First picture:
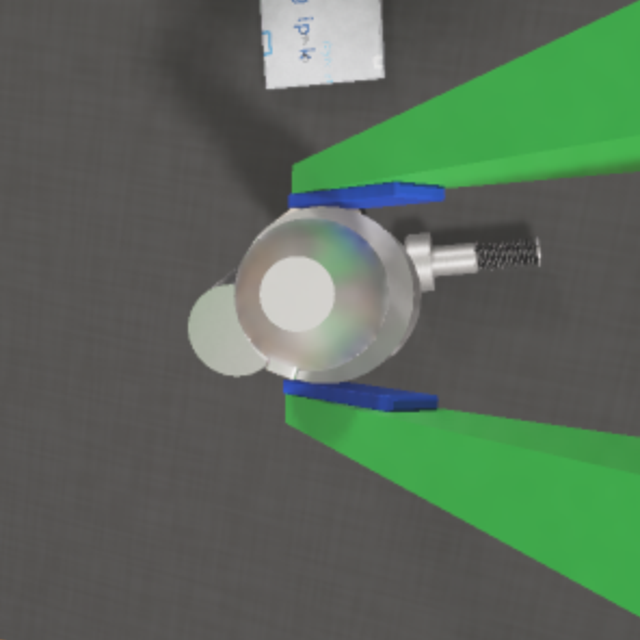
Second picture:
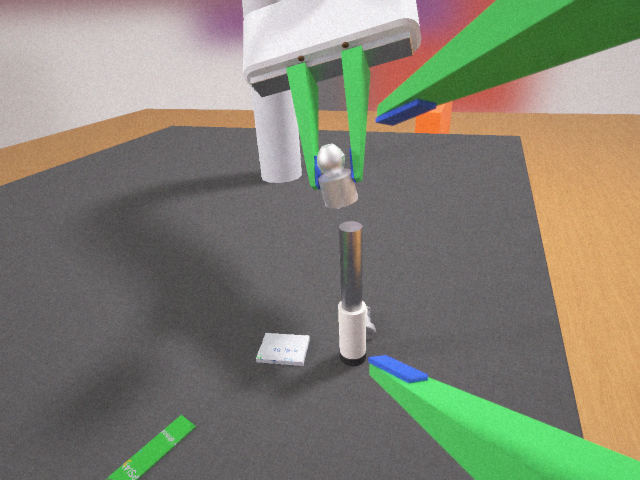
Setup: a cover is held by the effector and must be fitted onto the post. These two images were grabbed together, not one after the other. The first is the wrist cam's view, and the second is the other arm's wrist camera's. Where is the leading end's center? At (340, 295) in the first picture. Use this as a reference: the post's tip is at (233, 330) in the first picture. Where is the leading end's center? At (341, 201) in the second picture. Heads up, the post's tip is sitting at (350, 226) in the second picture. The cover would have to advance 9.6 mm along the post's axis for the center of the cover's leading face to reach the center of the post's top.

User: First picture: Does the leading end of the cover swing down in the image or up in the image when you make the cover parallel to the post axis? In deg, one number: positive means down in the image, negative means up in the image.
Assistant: -12

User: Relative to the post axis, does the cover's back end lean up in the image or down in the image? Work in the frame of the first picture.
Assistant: up

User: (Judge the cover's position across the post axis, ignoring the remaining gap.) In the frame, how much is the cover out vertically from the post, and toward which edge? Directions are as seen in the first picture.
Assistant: 9.5 mm, toward the top edge

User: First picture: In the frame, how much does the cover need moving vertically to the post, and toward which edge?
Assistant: 9.5 mm, toward the bottom edge

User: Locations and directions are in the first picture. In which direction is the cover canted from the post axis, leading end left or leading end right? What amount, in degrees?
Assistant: right, 1°
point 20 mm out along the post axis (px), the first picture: (203, 362)
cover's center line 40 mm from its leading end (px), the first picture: (297, 294)
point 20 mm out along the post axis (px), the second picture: (349, 198)
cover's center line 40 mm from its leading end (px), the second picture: (327, 146)
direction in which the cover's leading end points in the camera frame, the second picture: [0.27, 0.87, 0.42]
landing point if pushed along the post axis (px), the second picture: (342, 214)
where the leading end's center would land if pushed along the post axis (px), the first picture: (348, 282)
